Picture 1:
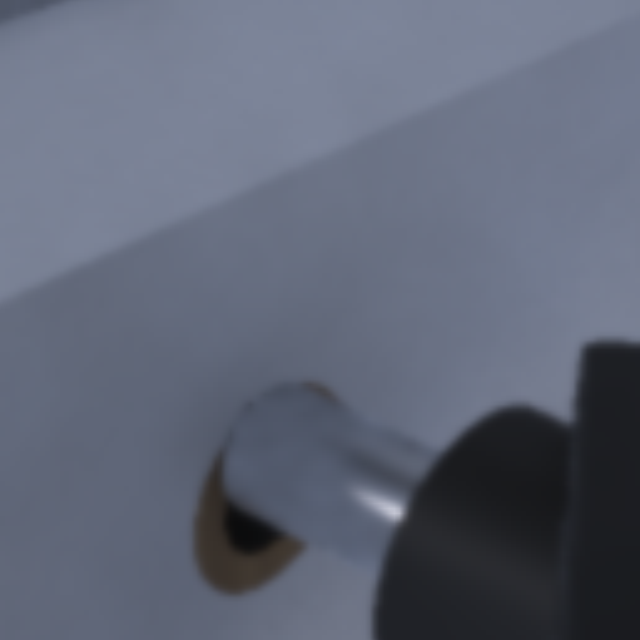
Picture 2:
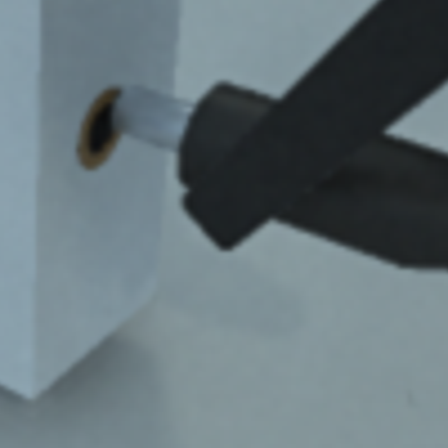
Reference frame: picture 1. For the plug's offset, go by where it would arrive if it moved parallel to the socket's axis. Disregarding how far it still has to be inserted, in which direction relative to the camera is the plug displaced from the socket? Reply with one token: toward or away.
toward
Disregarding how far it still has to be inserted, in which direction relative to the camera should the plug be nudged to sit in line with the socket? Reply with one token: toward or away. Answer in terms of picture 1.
away
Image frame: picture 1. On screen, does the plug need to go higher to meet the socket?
No
